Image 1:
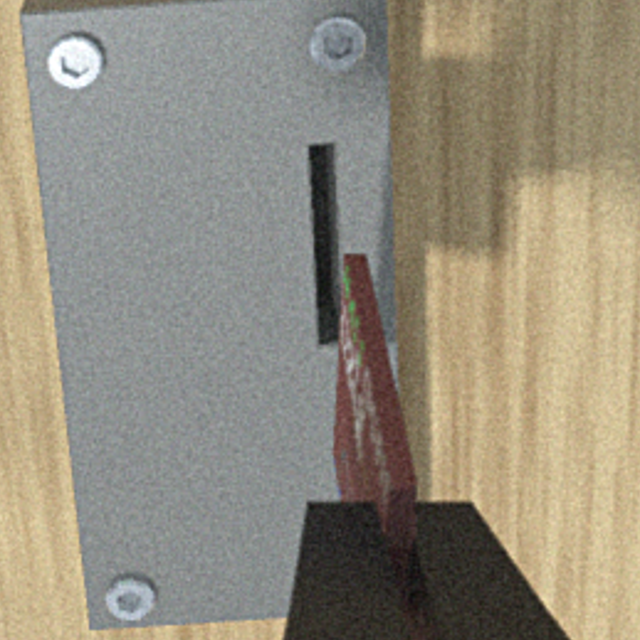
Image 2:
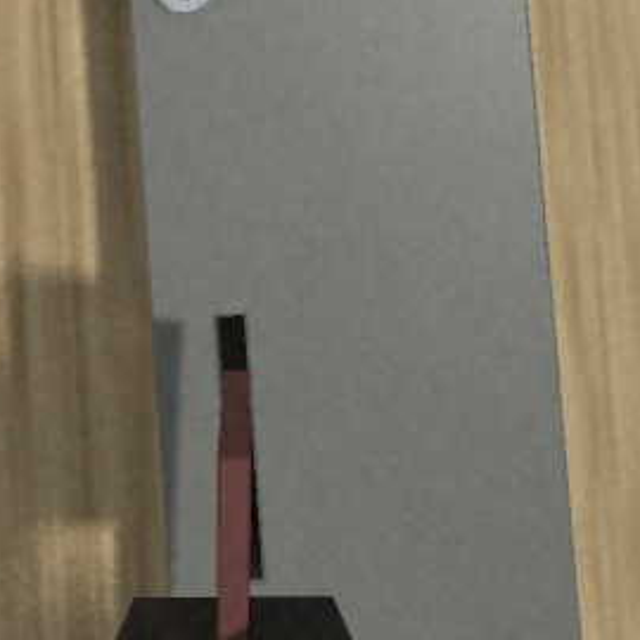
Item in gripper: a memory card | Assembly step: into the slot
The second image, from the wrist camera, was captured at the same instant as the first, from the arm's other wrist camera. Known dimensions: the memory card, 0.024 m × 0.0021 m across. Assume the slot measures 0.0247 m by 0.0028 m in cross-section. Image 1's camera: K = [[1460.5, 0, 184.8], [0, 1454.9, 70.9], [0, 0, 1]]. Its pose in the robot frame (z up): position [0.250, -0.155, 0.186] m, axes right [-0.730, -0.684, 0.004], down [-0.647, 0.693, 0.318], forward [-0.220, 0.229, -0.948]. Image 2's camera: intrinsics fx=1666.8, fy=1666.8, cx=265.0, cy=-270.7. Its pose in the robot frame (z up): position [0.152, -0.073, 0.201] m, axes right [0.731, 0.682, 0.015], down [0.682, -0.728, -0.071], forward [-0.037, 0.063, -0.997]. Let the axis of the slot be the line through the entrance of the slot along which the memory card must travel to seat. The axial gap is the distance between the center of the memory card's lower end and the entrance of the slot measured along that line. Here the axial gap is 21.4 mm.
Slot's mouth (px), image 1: [326, 247]
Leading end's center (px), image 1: [348, 355]
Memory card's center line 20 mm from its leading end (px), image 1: [374, 498]
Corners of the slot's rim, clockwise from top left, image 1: [309, 146], [334, 144], [343, 344], [318, 346]
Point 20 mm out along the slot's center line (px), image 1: [345, 335]
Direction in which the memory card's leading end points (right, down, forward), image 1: [-0.01, -0.44, 0.90]
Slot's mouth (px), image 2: [239, 448]
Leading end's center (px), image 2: [236, 523]
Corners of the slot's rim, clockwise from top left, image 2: [215, 318], [244, 316], [263, 580], [234, 583]
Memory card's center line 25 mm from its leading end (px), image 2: [233, 621]
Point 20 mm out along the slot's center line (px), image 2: [239, 535]
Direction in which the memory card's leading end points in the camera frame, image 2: [-0.01, 0.20, 0.98]
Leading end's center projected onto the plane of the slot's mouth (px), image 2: [237, 433]
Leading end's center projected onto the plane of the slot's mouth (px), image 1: [327, 259]
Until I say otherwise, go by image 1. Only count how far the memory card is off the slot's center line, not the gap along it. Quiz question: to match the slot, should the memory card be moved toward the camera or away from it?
Toward it
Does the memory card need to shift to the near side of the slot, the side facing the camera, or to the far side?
near
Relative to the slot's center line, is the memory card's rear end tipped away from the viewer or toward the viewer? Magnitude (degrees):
Away, 7°
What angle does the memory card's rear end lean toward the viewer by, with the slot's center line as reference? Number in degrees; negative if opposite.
-7
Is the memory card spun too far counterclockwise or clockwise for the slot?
Clockwise
